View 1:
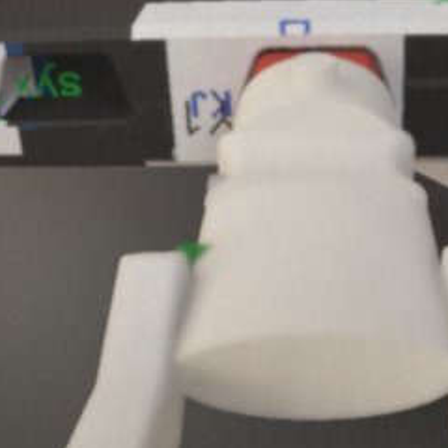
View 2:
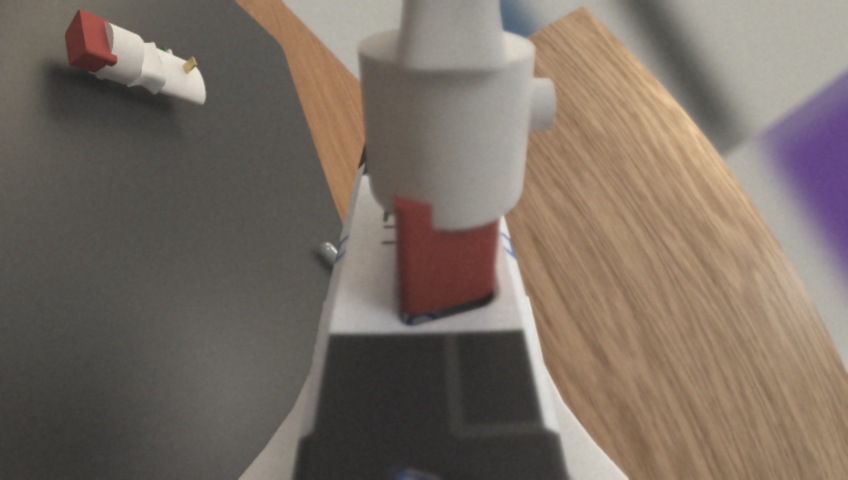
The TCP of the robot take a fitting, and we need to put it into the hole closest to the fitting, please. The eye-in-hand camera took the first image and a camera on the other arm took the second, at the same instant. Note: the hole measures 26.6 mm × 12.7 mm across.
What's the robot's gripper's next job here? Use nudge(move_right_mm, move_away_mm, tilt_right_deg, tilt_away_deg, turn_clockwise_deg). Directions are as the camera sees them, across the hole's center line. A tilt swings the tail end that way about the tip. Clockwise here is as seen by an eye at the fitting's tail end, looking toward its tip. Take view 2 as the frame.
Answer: nudge(-0.1, 0.0, 0, 0, 0)
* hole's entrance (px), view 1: (315, 84)
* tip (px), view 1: (315, 84)
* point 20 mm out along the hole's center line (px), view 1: (316, 133)
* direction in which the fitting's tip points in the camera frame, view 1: [0.01, -0.42, 0.91]
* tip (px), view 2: (444, 254)
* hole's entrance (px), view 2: (444, 254)
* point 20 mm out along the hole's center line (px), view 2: (445, 123)
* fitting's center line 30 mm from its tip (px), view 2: (445, 41)
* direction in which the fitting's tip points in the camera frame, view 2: [0.02, 0.81, 0.59]
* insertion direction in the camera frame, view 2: [0.02, 0.81, 0.59]
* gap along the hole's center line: 0 mm
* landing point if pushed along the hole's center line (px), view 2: (444, 254)
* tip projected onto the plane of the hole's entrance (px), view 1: (315, 83)
